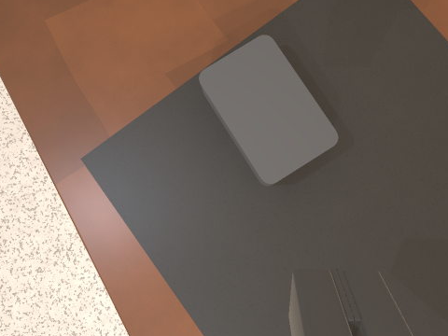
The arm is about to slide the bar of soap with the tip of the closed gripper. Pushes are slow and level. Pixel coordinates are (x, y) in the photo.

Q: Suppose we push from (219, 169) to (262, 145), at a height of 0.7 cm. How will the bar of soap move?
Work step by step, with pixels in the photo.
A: In the photo, it goes mostly right.
The center of mass is at (266, 112).
The push's line passes below the center of mass.
Pushing right, below the center of mass, turns it counterclockwise.
Answer: It slides, and turns counterclockwise by about 25° (seen from above).
